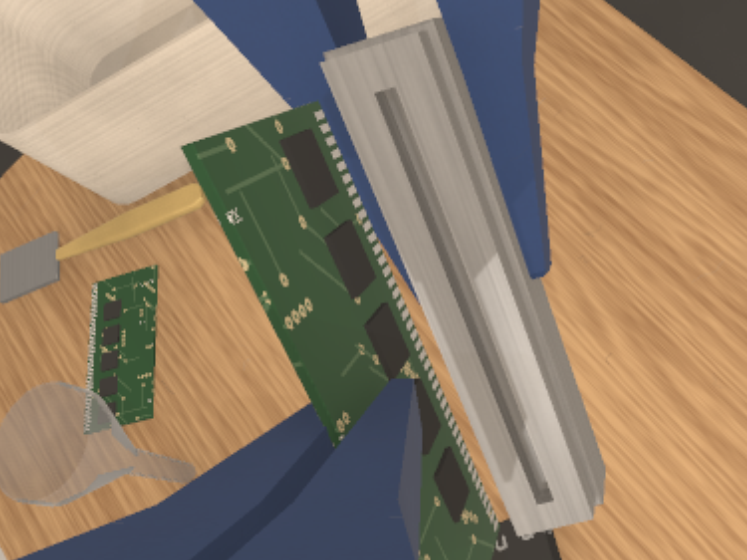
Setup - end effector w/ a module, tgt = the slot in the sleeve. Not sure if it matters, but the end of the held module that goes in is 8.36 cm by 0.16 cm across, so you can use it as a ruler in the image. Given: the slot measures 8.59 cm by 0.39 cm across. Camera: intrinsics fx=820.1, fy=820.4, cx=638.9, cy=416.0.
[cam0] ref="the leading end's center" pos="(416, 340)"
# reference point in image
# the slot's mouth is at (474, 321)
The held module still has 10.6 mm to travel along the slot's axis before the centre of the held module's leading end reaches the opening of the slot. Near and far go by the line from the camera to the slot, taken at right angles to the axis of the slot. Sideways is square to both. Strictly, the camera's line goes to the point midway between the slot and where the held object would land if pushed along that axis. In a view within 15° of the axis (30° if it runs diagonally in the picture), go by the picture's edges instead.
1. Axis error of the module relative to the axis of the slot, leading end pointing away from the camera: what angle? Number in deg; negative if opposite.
0

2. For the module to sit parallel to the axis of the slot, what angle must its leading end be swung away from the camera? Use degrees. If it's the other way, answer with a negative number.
0

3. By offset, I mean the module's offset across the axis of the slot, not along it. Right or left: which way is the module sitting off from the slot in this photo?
left

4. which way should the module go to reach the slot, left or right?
right

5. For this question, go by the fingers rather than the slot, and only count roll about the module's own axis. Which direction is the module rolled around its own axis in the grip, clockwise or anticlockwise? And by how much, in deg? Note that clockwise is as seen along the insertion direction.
anticlockwise, 14°
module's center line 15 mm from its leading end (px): (395, 374)
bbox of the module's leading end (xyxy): [315, 113, 497, 518]
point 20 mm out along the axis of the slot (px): (454, 363)
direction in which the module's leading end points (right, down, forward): [0.00, -0.46, 0.89]
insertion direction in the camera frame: [0.00, -0.46, 0.89]
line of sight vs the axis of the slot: 23°
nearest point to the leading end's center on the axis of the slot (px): (464, 342)
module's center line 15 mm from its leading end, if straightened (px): (395, 374)
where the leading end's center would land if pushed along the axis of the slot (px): (429, 319)
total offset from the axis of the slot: 8.6 mm
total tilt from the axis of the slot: 0°
